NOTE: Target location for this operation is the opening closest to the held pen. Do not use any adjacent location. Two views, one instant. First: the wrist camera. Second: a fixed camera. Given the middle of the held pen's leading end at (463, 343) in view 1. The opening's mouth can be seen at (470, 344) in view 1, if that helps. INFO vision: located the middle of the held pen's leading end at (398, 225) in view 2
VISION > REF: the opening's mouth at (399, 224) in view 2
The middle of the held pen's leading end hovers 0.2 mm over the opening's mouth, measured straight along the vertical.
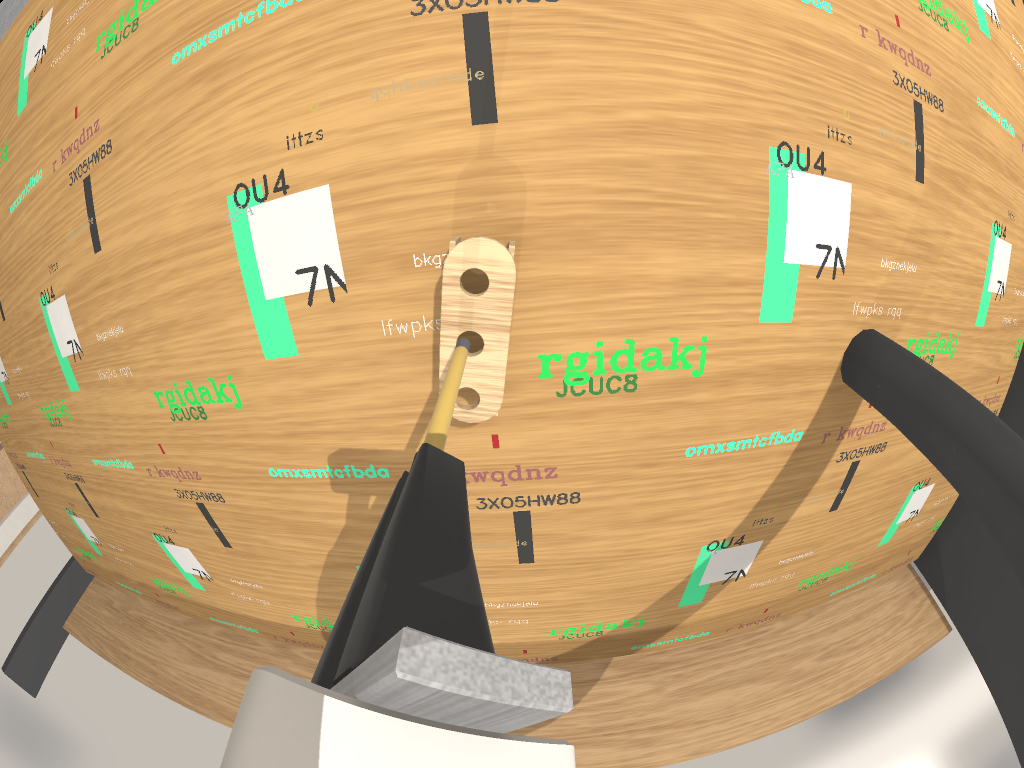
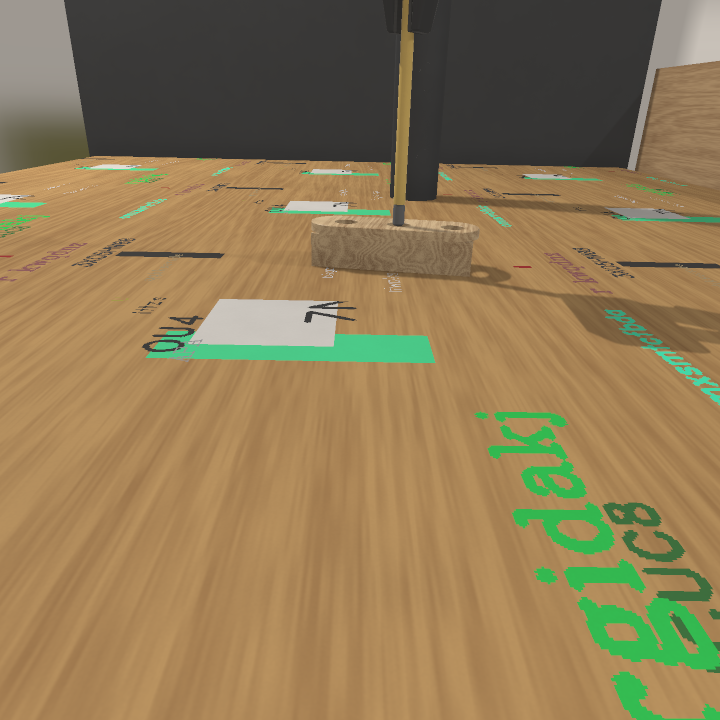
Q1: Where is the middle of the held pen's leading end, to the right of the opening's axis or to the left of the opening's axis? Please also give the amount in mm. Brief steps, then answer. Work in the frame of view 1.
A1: Leading end at (463, 343), opening at (470, 344)
Gap along the axis ≈ 0.2 mm
Pushed straight in, it lands at (463, 343)
Its miss has a component of 6.1 px to the left
Scale that way ≈ 1.86 px/mm
Offset = 6.1 / 1.86 = 3.3 mm
So: left, 3.3 mm

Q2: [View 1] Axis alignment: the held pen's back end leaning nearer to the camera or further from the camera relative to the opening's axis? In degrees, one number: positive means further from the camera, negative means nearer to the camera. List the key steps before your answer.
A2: Leading end at (463, 343)
50 mm back along its center line: (450, 387)
If it were straight, that would be at (450, 387)
The difference has a component of 0.0 px further from the camera
At about 2.06 px/mm, that's 0.0 / 2.06 = 0.0 mm
Its back end leans asin(0.0 / 50) = 0° that way
So: 0

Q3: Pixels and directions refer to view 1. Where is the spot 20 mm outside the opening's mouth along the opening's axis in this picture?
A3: (466, 359)

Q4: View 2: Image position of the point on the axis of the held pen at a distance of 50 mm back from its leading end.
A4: (402, 140)

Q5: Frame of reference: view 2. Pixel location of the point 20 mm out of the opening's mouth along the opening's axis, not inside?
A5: (400, 191)

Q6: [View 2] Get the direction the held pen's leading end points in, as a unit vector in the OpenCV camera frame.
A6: [-0.02, 0.91, 0.41]

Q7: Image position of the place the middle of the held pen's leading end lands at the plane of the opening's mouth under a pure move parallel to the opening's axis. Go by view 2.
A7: (398, 225)
